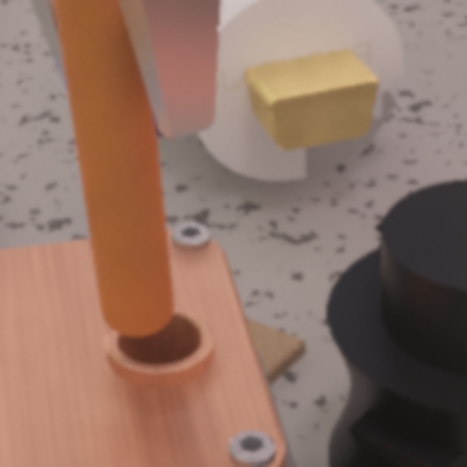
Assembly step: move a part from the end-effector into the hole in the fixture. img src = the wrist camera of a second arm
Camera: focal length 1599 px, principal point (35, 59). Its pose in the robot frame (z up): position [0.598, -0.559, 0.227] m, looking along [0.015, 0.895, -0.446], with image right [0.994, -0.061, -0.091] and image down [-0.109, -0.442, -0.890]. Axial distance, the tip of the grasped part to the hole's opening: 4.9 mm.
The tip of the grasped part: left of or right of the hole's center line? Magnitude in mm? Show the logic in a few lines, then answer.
Lower end at (138, 310), hole at (159, 337)
Gap along the axis ≈ 4.9 mm
Pushed straight in, it lands at (140, 335)
Its miss has a component of 19.3 px left
Scale that way ≈ 6.32 px/mm
Offset = 19.3 / 6.32 = 3.1 mm
So: Left, 3.1 mm
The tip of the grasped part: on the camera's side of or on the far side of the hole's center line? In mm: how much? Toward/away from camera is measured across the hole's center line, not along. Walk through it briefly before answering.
Lower end at (138, 310), hole at (159, 337)
Gap along the axis ≈ 4.9 mm
Pushed straight in, it lands at (140, 335)
Its miss has a component of 3.2 px away from the camera
Scale that way ≈ 3.82 px/mm
Offset = 3.2 / 3.82 = 0.8 mm
So: Far side, 0.8 mm
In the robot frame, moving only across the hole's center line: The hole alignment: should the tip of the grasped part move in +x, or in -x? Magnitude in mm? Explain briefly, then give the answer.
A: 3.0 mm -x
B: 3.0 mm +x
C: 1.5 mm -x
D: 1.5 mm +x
Move right ≈ 3.1 mm, along [1.00, -0.08, 0.00]
Move away from the camera ≈ -0.8 mm, along [0.08, 1.00, 0.00]
x: 3.1 × 1.0 + -0.8 × 0.08 = 3.0 mm
So: B
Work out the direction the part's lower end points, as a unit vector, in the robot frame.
[0.05, 0.27, -0.96]
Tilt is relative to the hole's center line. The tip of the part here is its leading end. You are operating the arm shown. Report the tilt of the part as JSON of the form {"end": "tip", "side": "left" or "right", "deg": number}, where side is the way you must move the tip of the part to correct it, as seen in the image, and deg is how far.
{"end": "tip", "side": "left", "deg": 2}
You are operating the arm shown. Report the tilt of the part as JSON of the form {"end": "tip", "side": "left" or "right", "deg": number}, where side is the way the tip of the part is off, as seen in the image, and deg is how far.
{"end": "tip", "side": "right", "deg": 2}
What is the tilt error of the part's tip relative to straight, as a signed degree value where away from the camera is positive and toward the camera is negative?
+16°
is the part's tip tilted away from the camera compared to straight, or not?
yes
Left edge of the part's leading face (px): (106, 312)
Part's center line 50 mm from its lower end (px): (108, 80)
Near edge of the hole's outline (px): (161, 363)
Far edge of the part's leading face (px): (136, 285)
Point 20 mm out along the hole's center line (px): (152, 230)
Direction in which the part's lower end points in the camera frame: [0.12, 0.73, 0.67]
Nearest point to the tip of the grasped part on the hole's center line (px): (157, 311)
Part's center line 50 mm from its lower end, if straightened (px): (116, 23)
